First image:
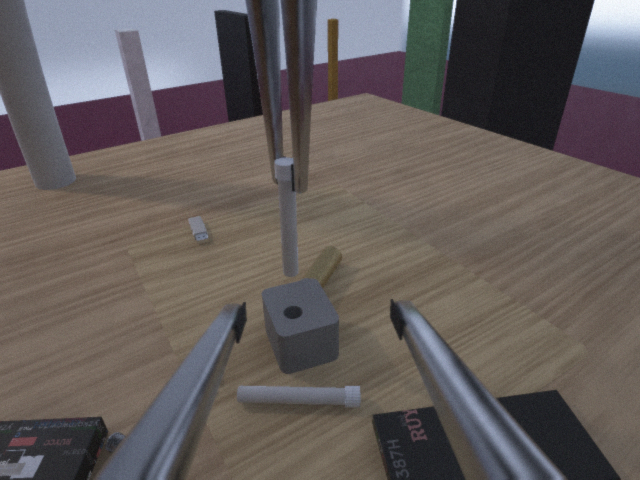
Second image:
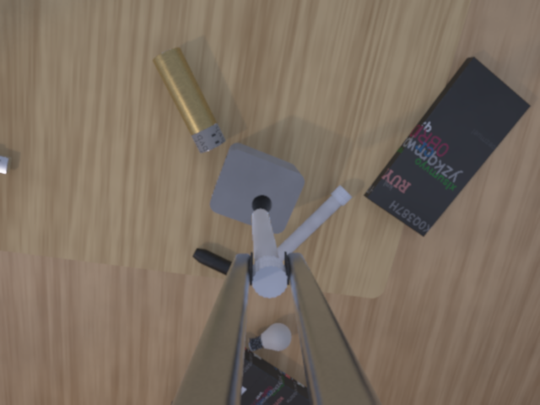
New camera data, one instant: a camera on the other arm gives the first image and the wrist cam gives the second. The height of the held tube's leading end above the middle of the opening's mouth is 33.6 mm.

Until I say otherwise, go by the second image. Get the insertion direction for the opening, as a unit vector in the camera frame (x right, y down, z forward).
[-0.07, -0.28, 0.96]
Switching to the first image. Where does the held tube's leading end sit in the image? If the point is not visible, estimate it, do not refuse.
[290, 272]
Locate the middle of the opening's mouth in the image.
[293, 312]
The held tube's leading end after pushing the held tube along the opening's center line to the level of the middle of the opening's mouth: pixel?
[293, 309]
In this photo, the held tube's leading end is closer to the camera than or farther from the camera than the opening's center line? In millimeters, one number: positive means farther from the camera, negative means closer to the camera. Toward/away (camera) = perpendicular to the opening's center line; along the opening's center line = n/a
+3.5
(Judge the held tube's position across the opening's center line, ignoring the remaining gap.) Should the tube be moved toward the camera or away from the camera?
toward the camera
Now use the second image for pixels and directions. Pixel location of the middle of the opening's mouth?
[261, 204]
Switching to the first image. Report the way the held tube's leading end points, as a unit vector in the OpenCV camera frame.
[0.00, 0.85, 0.53]
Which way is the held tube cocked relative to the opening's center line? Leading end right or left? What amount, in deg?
left, 1°
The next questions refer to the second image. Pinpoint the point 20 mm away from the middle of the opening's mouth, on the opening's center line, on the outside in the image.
[263, 213]
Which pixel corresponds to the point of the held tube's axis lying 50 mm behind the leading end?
[265, 248]
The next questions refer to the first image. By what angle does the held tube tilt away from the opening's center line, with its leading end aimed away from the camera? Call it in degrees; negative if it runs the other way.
-1
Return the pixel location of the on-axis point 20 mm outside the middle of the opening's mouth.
[291, 291]
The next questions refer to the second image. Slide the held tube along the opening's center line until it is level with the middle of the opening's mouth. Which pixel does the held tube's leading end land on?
[258, 201]
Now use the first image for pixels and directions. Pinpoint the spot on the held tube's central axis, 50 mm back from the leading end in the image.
[287, 210]
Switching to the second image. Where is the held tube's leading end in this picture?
[260, 217]
